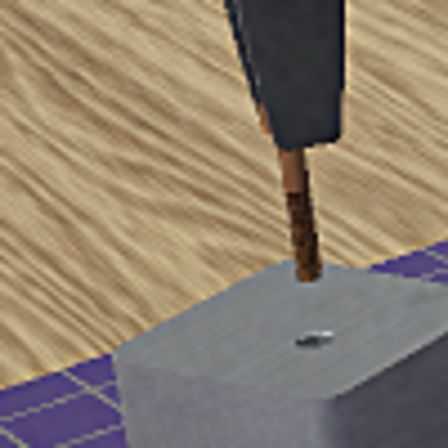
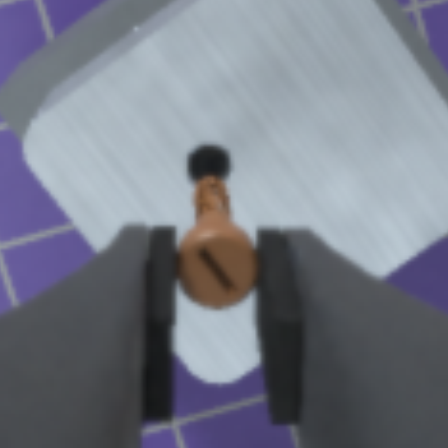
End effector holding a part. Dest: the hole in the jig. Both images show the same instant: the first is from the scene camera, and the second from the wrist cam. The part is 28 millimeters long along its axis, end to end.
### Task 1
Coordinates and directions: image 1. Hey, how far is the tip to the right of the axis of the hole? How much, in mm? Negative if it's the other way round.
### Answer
0.6
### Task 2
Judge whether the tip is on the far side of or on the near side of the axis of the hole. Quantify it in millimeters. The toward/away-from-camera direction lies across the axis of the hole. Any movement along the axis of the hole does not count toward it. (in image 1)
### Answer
Far side, 0.1 mm
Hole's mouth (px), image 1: (315, 339)
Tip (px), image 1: (310, 278)
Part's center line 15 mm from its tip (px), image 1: (296, 182)
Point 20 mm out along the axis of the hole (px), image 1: (296, 212)
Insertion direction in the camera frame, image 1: [0.11, 0.96, 0.26]
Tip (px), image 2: (211, 192)
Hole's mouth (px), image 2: (209, 167)
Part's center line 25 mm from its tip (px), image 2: (216, 262)
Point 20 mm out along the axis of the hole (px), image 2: (213, 213)
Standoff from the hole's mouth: 9.6 mm
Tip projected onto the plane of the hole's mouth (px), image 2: (209, 172)
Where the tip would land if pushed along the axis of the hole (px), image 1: (319, 338)
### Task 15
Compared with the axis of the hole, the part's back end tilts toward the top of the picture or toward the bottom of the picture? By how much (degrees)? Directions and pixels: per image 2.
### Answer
0°
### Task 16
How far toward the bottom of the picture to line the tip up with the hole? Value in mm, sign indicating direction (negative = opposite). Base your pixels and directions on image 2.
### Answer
-0.6
